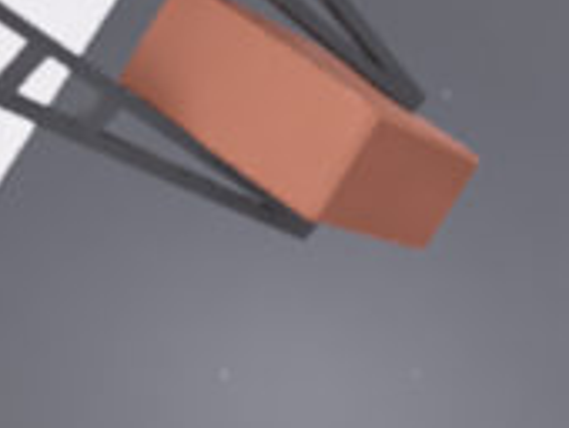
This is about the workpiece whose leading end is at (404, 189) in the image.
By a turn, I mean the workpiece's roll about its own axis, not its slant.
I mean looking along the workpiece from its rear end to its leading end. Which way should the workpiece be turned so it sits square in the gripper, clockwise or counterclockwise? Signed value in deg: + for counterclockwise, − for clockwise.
13

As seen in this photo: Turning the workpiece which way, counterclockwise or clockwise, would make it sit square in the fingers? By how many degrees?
clockwise, 13°

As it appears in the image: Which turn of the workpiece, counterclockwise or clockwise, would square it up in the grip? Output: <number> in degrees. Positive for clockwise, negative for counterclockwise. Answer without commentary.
13

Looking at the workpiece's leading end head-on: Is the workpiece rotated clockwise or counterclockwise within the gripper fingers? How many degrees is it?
counterclockwise, 13°
